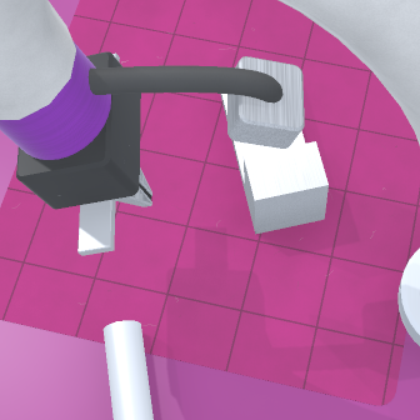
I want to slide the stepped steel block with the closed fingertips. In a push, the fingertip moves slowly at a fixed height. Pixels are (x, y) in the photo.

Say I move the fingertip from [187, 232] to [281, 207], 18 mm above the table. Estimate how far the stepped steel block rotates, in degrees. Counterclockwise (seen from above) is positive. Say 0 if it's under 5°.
18
